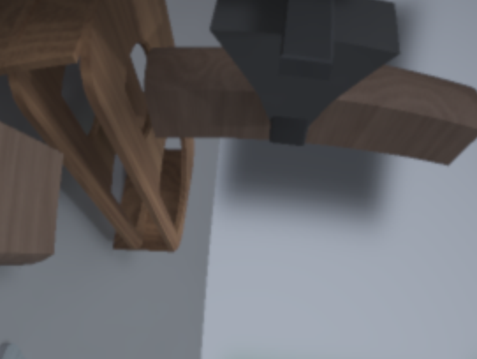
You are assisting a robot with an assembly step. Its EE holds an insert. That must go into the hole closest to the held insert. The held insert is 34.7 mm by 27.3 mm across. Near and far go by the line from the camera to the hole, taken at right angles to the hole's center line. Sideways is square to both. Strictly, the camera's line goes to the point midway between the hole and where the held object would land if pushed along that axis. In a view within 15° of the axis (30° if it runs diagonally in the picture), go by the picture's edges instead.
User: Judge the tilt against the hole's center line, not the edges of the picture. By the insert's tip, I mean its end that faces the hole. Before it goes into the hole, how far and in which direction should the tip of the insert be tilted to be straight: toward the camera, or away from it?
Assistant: 5° away from the camera

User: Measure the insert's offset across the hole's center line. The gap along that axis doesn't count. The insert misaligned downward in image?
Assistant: Yes
